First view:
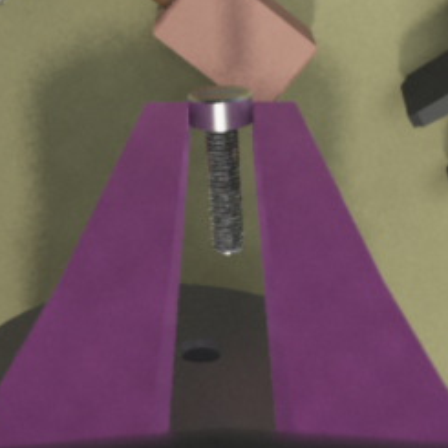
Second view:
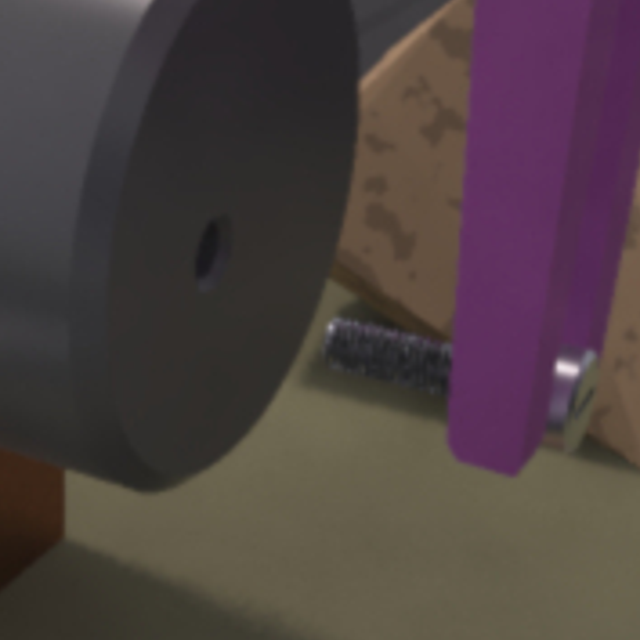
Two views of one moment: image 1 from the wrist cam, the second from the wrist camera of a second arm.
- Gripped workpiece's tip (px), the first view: (228, 247)
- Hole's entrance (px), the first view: (201, 350)
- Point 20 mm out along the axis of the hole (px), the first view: (199, 193)
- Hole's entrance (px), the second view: (214, 252)
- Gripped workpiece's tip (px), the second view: (331, 341)
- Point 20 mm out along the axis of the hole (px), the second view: (453, 312)
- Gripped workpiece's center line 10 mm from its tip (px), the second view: (459, 372)
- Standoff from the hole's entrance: 11.9 mm
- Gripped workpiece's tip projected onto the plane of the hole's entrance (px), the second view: (192, 304)
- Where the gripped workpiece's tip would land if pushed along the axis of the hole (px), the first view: (228, 338)

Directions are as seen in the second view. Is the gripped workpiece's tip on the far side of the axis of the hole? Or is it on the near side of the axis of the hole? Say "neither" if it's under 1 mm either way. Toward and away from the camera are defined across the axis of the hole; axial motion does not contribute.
Near side

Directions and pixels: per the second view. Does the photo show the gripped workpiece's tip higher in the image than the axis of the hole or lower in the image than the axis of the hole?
Lower

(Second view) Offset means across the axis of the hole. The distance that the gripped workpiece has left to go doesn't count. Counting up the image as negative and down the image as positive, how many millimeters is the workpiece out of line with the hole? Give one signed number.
+4.4 mm

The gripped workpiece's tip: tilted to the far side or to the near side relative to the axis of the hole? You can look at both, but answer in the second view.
Near side

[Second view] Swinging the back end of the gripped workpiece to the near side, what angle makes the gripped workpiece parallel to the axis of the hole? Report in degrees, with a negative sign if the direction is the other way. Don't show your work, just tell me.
3

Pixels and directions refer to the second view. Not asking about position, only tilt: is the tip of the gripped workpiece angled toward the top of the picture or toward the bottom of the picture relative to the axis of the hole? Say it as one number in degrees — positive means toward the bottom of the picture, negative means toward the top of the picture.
1
